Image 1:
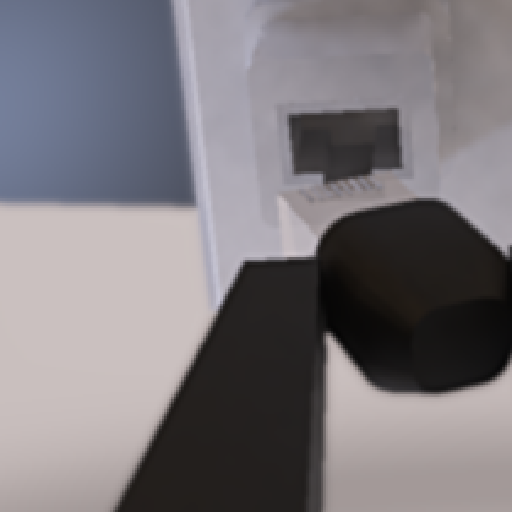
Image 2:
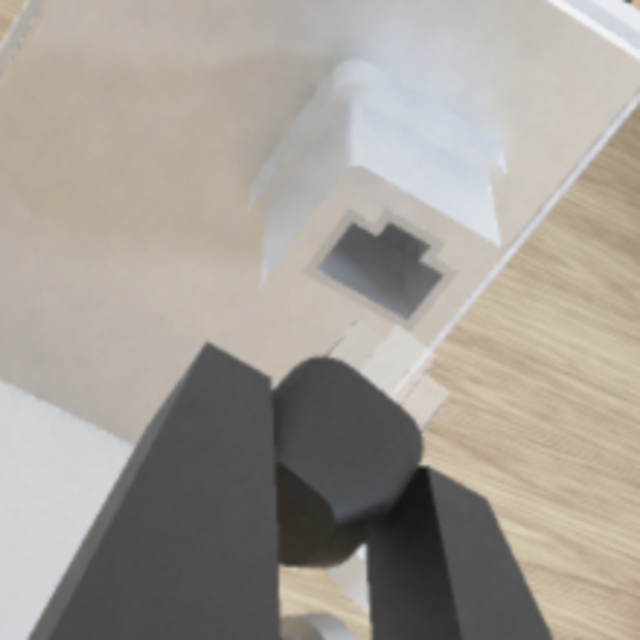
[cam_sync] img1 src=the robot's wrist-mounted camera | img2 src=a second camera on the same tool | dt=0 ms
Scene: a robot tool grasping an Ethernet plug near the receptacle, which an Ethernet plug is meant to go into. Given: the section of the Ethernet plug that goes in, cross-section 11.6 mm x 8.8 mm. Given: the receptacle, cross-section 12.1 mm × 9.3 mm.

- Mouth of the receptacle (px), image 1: [345, 141]
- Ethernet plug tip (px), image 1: [335, 212]
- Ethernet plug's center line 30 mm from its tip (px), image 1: [453, 336]
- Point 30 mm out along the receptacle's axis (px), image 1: [331, 250]
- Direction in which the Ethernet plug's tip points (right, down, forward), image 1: [-0.36, -0.34, 0.87]
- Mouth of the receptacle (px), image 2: [380, 271]
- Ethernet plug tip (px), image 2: [385, 378]
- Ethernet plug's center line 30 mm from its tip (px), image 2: [287, 504]
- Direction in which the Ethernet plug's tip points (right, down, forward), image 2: [0.32, -0.35, 0.88]
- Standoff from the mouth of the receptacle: 20.4 mm
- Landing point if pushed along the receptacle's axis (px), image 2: [380, 271]
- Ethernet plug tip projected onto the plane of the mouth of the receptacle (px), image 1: [344, 141]
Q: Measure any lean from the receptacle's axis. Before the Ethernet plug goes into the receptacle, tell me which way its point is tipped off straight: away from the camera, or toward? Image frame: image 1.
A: Away
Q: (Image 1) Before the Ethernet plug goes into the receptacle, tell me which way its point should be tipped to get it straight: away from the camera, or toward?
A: Toward
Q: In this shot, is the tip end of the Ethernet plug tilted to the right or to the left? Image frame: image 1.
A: It's tilted to the left.
